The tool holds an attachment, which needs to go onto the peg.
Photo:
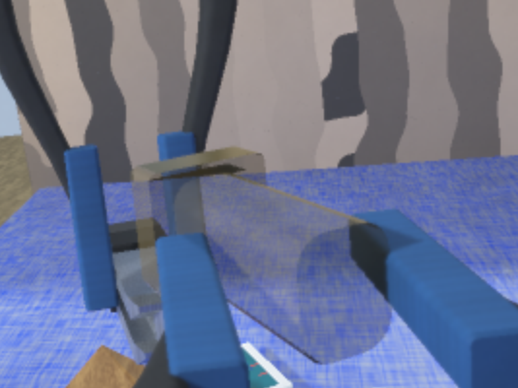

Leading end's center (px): [191, 214]
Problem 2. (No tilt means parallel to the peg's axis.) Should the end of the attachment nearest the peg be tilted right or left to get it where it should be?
right
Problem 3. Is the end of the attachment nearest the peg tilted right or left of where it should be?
left
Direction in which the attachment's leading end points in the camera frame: [-0.36, -0.14, 0.92]
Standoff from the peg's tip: 15.0 mm
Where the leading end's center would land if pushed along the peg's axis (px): [176, 199]
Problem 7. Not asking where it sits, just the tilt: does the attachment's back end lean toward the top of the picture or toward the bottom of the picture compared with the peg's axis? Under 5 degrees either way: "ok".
ok
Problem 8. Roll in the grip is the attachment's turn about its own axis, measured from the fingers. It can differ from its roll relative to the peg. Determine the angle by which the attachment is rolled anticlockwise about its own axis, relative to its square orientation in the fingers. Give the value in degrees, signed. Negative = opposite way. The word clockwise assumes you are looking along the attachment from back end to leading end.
-1
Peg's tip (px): [169, 328]
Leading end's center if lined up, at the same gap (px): [183, 355]
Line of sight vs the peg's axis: 25 degrees
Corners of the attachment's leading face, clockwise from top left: [129, 166], [239, 144], [249, 257], [142, 285]
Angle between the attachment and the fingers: 22 degrees
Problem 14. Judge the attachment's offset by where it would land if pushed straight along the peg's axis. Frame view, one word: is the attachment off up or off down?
up
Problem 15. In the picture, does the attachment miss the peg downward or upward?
It misses upward in the picture.
